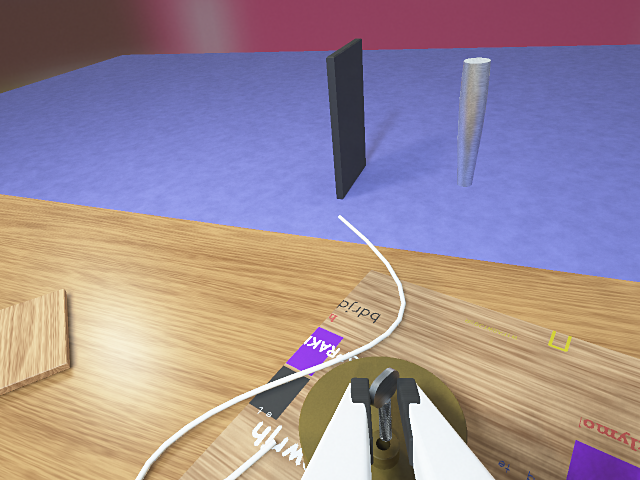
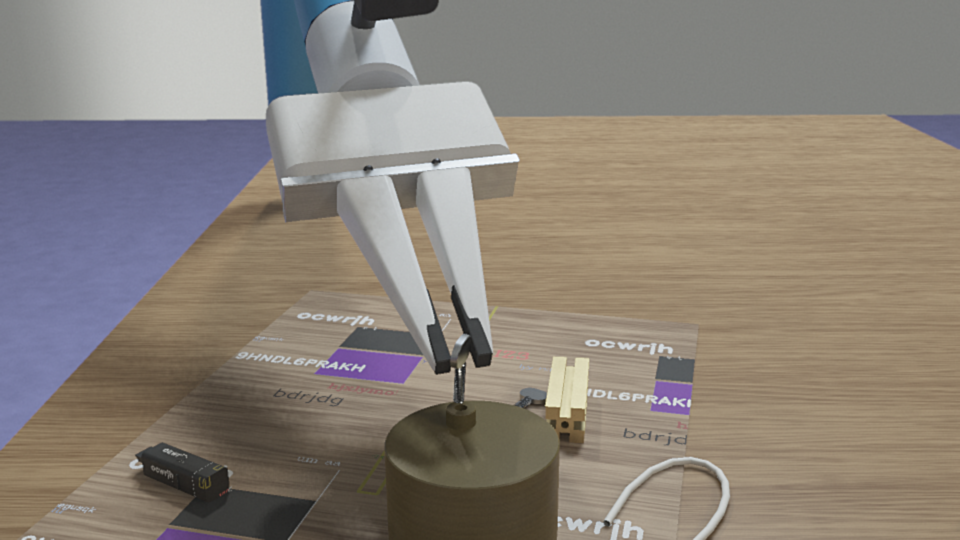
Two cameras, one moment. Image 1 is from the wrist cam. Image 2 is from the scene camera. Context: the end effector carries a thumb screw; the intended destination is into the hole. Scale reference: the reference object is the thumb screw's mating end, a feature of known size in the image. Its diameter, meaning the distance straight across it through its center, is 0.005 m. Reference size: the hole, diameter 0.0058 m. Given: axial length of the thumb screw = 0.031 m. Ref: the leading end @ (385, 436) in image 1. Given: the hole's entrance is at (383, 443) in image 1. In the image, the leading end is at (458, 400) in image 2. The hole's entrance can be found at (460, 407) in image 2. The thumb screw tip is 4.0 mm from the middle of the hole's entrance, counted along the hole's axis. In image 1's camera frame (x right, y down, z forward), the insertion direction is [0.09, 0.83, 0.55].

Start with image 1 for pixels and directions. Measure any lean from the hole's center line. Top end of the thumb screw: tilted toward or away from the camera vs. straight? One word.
away
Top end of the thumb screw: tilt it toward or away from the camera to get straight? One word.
toward
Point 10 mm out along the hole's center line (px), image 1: (382, 429)
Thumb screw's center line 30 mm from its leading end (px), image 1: (383, 377)
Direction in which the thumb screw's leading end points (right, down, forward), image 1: [0.09, 0.92, 0.39]
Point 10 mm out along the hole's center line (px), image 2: (460, 386)
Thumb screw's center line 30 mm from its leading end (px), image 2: (461, 342)
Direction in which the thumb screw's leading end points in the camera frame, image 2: [-0.06, 0.87, 0.49]
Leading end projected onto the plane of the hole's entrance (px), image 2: (458, 408)
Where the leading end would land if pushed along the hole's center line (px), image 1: (385, 442)
